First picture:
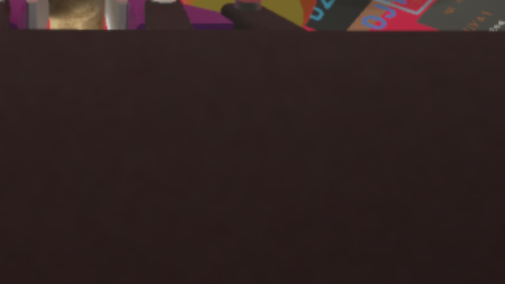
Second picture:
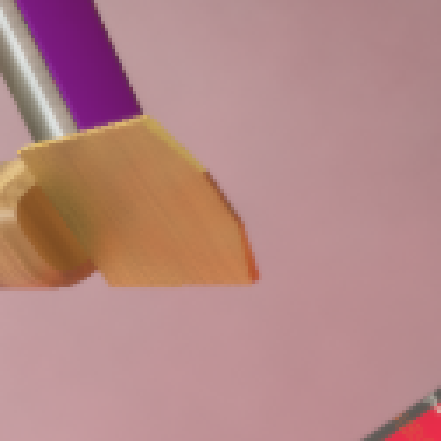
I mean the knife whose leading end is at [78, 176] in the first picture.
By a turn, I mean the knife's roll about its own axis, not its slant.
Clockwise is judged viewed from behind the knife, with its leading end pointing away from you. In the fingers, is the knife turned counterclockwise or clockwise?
clockwise
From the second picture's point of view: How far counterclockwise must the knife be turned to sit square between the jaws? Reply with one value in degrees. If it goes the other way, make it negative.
-15
